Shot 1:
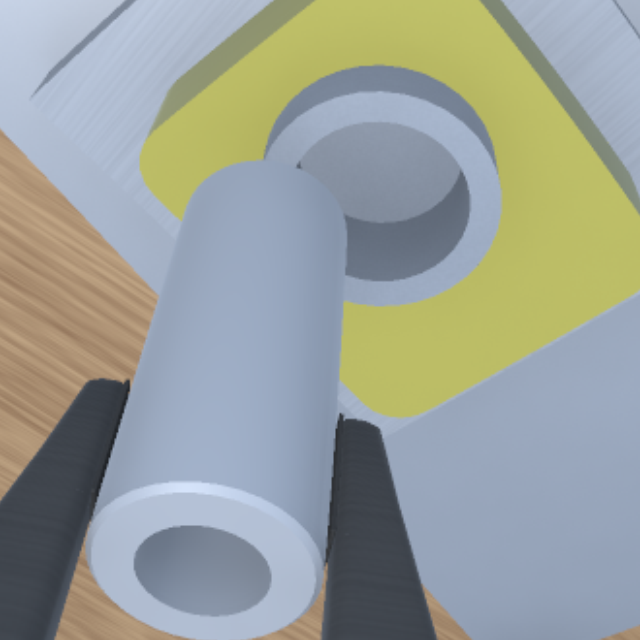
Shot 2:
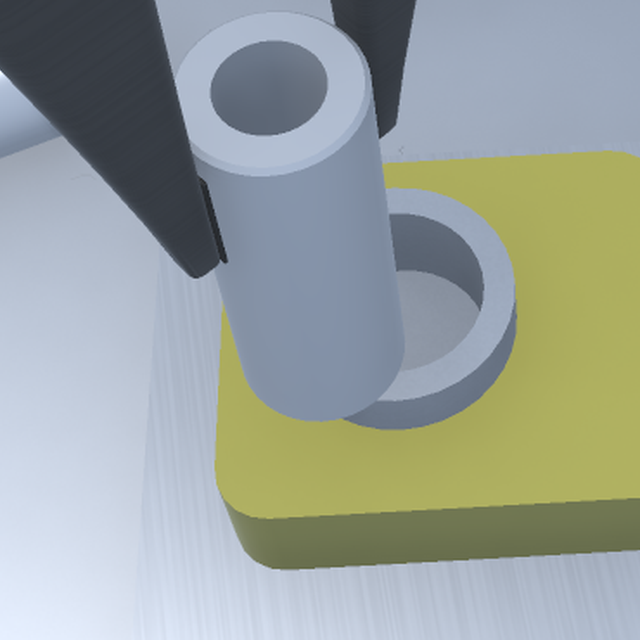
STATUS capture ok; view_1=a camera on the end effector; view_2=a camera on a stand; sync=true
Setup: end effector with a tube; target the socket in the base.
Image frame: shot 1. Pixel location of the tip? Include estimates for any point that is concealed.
[264, 233]

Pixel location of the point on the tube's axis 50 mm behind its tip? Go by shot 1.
[232, 410]

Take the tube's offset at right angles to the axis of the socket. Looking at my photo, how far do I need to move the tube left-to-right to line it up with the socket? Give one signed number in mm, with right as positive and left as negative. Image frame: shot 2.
+15.3 mm

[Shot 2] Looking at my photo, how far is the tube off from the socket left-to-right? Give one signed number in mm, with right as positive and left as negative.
-15.3 mm

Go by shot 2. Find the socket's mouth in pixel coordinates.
[394, 290]

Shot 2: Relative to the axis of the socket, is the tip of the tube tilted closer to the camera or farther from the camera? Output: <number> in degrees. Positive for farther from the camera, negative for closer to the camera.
-1

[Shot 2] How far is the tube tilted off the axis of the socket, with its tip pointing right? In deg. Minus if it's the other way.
-1

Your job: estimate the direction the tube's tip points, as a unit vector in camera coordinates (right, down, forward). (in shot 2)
[0.02, 0.59, 0.81]

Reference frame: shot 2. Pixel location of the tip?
[322, 346]

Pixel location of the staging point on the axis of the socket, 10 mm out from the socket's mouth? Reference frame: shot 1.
[378, 231]

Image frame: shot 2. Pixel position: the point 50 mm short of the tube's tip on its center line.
[292, 200]

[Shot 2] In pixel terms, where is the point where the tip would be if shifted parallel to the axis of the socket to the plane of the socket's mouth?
[328, 371]

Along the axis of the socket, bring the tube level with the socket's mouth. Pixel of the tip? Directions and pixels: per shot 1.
[270, 205]

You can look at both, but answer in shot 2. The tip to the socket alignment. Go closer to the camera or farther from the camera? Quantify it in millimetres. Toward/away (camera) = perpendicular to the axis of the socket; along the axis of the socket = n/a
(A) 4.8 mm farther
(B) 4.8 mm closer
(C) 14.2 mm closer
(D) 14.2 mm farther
D

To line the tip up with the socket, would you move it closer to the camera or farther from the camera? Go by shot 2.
farther

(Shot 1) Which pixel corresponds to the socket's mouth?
[379, 204]
